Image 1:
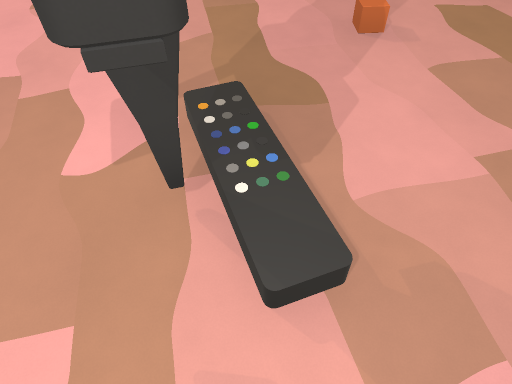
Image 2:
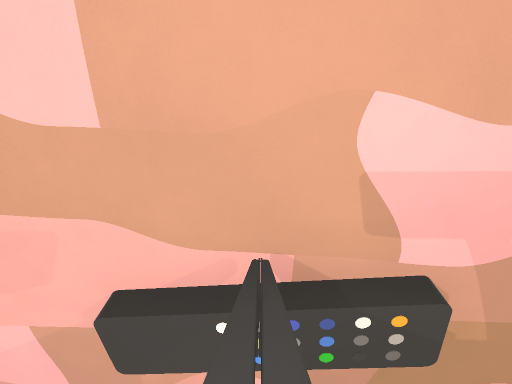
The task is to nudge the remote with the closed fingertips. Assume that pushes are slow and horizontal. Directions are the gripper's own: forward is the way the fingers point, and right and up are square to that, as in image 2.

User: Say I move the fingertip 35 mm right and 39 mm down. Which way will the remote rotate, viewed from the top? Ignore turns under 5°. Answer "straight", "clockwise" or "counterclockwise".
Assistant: clockwise

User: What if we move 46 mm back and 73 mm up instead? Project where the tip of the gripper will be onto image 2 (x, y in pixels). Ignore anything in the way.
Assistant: (263, 110)
